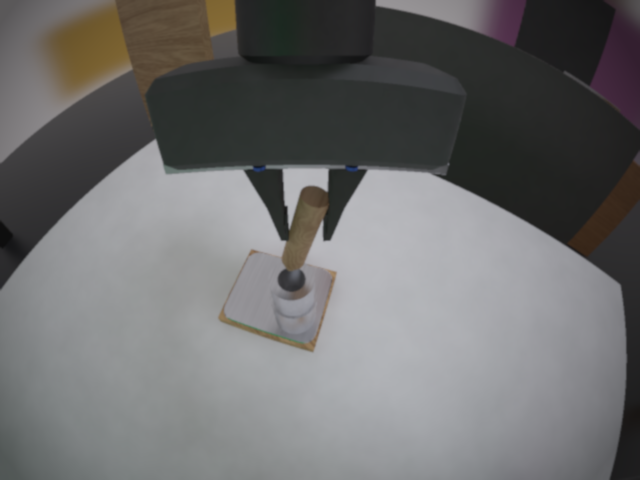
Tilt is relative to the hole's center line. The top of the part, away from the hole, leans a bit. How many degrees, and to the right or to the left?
13° to the right

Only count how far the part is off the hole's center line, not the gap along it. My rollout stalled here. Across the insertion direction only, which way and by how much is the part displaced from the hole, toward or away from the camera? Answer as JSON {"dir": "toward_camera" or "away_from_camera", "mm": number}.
{"dir": "away_from_camera", "mm": 5}
